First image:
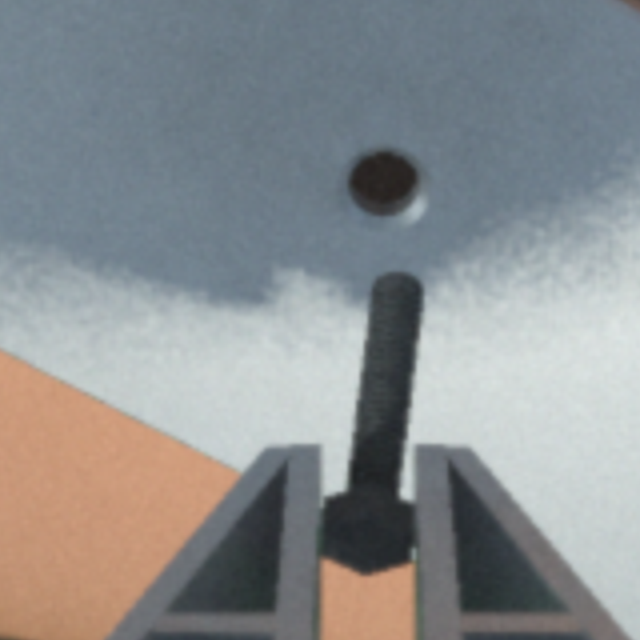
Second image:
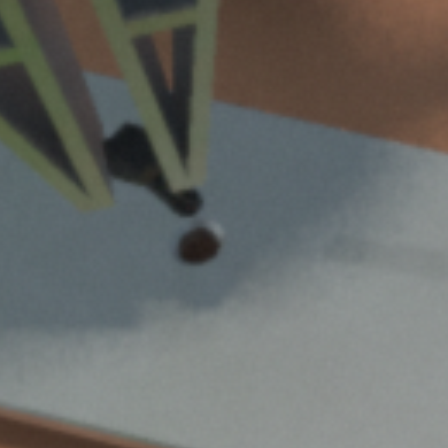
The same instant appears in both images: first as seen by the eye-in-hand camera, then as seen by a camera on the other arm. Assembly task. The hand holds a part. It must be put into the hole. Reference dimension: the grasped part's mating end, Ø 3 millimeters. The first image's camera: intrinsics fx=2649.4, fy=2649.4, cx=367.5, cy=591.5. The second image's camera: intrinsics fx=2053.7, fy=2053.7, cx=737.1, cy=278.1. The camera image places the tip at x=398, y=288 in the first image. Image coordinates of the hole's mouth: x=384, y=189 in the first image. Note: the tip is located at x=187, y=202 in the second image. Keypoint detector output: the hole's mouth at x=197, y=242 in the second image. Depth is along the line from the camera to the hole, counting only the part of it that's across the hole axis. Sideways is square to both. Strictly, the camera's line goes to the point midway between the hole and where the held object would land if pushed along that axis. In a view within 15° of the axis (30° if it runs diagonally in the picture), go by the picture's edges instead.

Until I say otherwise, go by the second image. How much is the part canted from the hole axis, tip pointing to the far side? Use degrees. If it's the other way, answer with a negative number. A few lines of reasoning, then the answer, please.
Tip at x=187, y=202
10 mm back along its center line: x=158, y=176
If it were straight, that would be at x=163, y=142
The difference has a component of 26.9 px to the near side
At about 9.17 px/mm, that's 26.9 / 9.17 = 2.9 mm
Its rear end leans asin(2.9 / 10) = 17° that way, so its tip points to the far side
Final answer: 17
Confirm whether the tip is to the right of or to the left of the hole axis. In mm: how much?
0.5 mm right
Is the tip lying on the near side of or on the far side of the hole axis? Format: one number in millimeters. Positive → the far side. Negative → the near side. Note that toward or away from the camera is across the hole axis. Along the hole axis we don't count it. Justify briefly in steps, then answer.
The second image: tip at x=187, y=202, hole at x=197, y=242
The first image: tip at x=398, y=288, hole at x=384, y=189
Let g be the gap along the axis, d the offset away from the second image's camera, and s the offset to the right in the second image
s ≈ 0.5 mm
In the second image it looks 3.7 mm out along the axis: 0.56 g + 0.83 d = 3.7
In the first image it looks 5.4 mm out along the axis: 0.43 g - 0.89 d - 0.13 s = 5.4
Solving: g = 9.2 mm, d = -1.7 mm
Final answer: -1.7
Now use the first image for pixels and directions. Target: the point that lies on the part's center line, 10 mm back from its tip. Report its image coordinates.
x=381, y=423
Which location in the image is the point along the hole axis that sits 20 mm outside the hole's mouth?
x=385, y=357
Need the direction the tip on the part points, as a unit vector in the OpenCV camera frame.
[0.10, -0.79, 0.61]
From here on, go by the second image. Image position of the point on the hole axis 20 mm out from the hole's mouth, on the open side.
x=149, y=124
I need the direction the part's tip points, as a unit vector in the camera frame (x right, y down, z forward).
[-0.01, 0.20, 0.98]
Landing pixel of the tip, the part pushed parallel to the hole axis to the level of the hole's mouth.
x=208, y=254
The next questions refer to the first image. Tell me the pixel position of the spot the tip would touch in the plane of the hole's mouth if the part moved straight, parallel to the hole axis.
x=397, y=215
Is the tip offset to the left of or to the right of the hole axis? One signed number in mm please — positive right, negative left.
0.7
